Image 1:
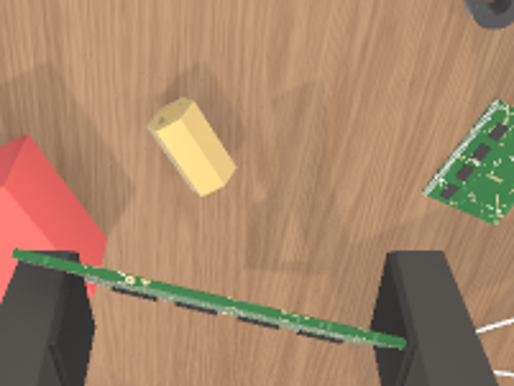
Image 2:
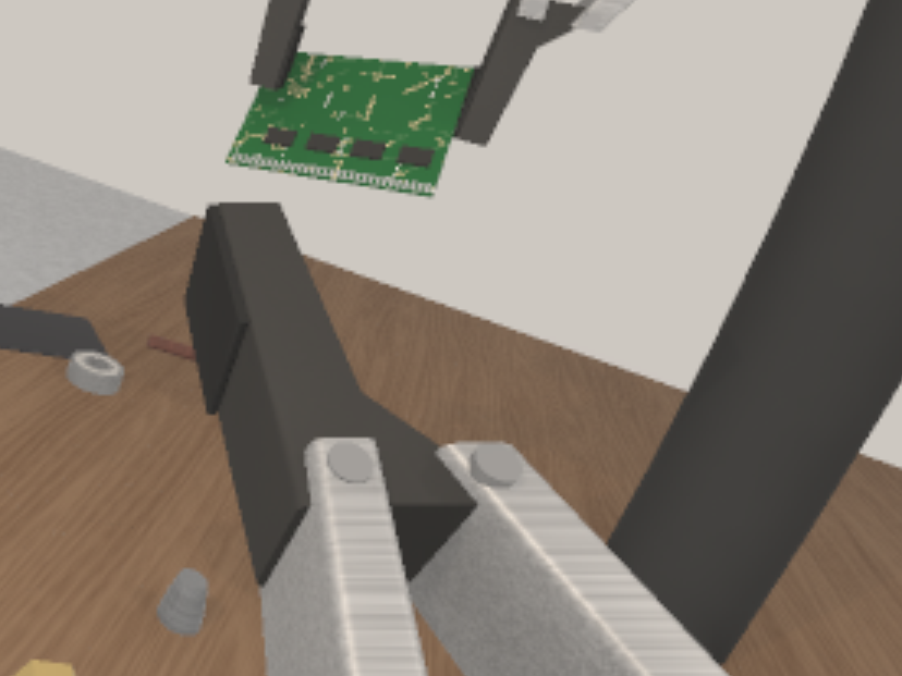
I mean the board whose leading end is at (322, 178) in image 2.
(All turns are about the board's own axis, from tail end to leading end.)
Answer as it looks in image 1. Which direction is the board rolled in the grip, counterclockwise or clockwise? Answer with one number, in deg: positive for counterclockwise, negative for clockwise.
-13.1
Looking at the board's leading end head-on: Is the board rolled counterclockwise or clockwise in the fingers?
counterclockwise
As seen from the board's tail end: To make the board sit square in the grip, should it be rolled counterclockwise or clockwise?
counterclockwise
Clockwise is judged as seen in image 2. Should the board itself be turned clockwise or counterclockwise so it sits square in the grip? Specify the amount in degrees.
clockwise, 13.1°
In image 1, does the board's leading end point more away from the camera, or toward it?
away
